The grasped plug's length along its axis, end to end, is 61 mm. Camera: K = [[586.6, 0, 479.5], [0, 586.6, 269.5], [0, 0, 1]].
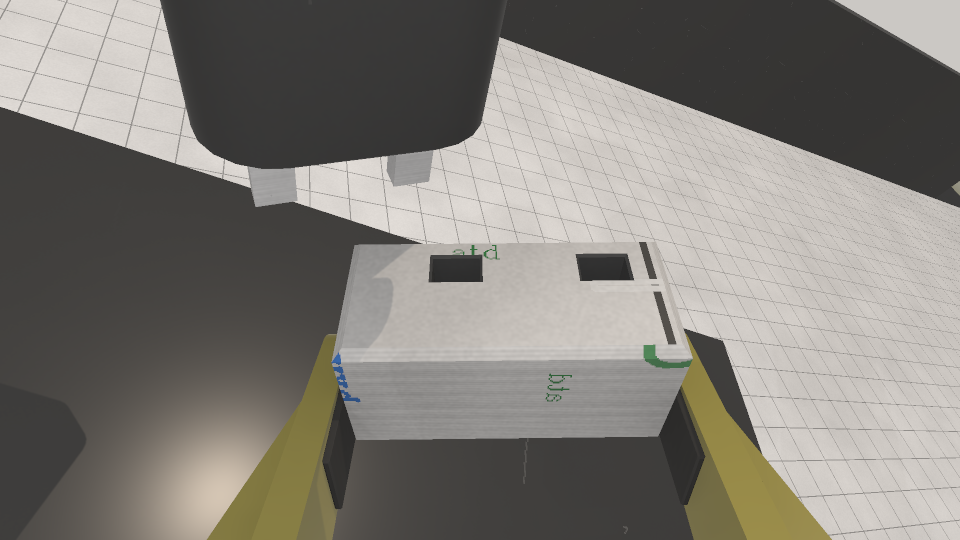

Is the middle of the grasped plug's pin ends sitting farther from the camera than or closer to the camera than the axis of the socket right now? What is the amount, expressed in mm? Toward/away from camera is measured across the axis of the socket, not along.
19 mm farther
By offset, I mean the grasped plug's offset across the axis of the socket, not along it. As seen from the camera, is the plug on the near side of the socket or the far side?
far
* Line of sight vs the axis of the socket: 44°
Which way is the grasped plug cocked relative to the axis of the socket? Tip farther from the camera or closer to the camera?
Farther
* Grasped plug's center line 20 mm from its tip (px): (343, 81)
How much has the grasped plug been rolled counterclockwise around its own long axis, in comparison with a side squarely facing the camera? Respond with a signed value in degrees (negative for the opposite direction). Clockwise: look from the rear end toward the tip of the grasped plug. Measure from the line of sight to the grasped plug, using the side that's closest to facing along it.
14
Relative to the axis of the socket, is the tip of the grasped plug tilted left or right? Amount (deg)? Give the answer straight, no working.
10° left
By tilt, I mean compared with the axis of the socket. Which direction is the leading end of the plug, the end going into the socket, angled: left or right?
left
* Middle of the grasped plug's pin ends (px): (343, 187)
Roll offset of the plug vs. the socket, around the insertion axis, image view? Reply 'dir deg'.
ccw 22
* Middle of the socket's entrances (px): (530, 267)
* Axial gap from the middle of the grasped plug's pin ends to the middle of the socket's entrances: 2 mm
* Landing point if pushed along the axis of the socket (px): (346, 198)
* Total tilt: 11°
